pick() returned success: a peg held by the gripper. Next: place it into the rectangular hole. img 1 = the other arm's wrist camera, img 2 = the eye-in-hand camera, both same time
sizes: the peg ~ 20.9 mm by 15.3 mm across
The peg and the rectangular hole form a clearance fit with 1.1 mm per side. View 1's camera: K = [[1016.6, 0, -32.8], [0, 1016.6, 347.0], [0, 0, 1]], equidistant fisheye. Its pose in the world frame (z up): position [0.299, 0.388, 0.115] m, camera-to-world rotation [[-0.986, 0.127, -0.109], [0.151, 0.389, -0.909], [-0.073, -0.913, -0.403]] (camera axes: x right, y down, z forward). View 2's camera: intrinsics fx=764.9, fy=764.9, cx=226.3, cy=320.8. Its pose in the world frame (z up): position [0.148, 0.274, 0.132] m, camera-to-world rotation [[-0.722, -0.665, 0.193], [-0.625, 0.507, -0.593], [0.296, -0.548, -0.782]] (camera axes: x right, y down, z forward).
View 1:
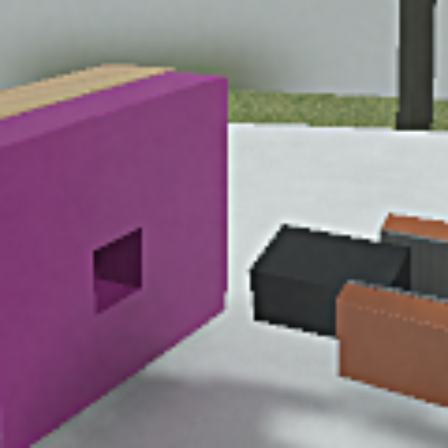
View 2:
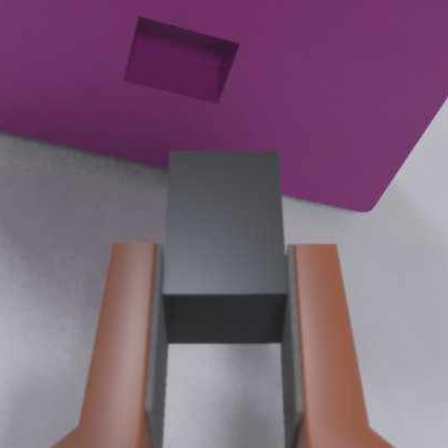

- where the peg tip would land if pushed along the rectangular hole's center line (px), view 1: [137, 246]
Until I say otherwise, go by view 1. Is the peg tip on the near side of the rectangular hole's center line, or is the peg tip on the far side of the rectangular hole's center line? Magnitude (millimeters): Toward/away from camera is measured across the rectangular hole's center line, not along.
far side, 7 mm
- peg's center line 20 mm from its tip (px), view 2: [224, 257]
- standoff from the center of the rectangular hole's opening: 39 mm
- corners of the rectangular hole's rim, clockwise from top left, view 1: [93, 251], [141, 226], [142, 288], [94, 316]
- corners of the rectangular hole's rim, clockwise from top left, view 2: [138, 16], [240, 43], [217, 104], [123, 80]
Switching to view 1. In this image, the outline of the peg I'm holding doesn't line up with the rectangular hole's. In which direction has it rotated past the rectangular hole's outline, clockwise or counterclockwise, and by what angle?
Counterclockwise, 16.9°.
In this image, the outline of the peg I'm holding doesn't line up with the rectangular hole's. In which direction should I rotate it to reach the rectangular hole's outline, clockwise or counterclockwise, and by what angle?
Clockwise, 16.9°.
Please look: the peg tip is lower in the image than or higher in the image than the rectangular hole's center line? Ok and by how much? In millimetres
higher, 7 mm
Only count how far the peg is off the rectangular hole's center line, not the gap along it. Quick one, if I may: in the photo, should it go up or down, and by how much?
Down, 7 mm
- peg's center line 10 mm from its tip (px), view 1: [305, 279]
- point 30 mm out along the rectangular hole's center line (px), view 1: [220, 291]
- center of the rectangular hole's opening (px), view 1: [118, 270]
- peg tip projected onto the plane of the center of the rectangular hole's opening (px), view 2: [225, 59]
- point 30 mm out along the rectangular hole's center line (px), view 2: [174, 153]
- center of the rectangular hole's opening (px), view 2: [180, 62]
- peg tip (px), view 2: [224, 179]
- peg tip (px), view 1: [268, 271]
